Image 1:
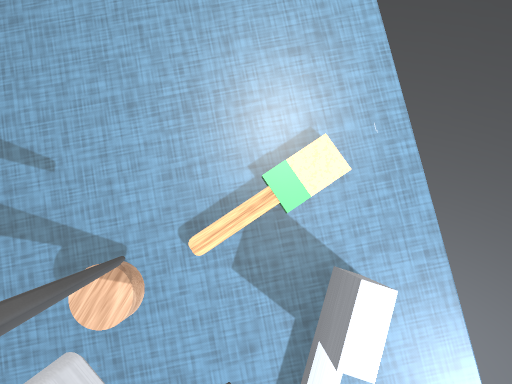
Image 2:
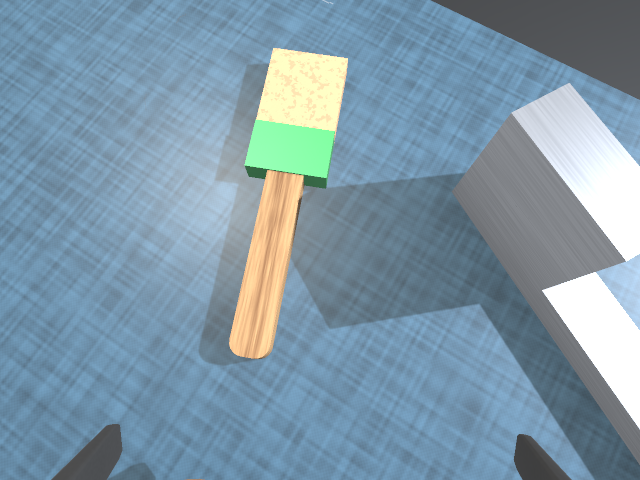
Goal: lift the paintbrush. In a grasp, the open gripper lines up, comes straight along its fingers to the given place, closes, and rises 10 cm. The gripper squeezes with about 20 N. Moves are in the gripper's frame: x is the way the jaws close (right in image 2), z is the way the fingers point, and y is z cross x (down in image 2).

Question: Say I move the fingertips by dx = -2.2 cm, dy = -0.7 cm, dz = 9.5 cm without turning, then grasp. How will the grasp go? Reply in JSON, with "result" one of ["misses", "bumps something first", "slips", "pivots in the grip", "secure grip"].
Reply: {"result": "secure grip"}

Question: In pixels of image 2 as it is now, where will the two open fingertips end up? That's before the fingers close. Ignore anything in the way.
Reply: (169, 280) and (379, 285)
